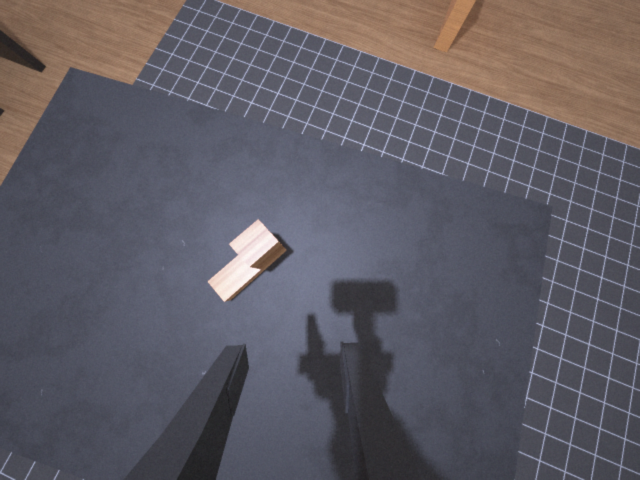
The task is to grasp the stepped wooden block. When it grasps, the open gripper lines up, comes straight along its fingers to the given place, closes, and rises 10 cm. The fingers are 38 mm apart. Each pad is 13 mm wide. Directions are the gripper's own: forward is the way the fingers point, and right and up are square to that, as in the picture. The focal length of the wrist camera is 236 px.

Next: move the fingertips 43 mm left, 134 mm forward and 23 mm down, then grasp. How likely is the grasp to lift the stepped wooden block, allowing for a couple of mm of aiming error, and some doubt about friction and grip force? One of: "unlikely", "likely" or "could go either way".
unlikely

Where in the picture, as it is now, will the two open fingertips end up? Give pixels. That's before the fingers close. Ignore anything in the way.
[242, 265] and [281, 264]
